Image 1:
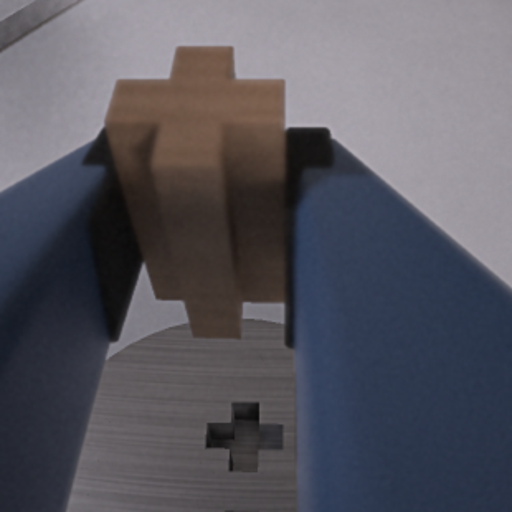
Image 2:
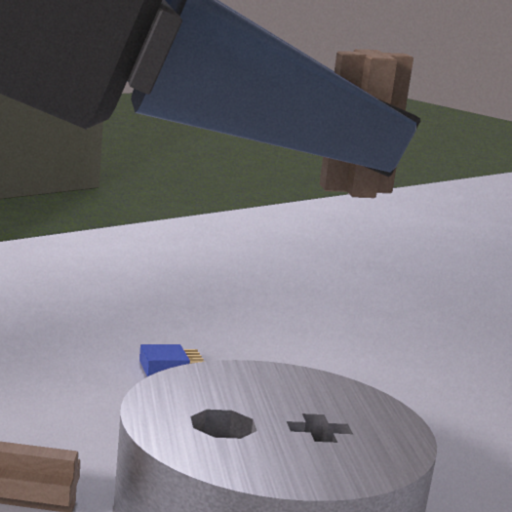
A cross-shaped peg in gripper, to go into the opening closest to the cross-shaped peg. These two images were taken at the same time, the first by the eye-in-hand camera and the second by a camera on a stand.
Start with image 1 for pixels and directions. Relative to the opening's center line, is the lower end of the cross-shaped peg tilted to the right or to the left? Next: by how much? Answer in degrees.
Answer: 0°

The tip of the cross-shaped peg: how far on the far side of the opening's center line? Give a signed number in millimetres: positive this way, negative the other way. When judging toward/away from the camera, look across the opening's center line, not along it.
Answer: 0.0
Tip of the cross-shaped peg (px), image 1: [221, 283]
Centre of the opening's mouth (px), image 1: [244, 436]
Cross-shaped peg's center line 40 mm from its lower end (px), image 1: [195, 97]
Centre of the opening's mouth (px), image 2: [319, 427]
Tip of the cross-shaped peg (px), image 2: [355, 189]
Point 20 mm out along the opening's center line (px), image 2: [327, 372]
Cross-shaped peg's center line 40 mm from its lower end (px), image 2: [375, 53]
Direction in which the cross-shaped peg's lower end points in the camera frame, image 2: [-0.03, 0.92, 0.38]
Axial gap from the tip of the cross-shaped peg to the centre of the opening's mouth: 80.4 mm
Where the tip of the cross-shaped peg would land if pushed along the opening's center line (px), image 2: [319, 427]
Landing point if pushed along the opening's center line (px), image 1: [244, 436]
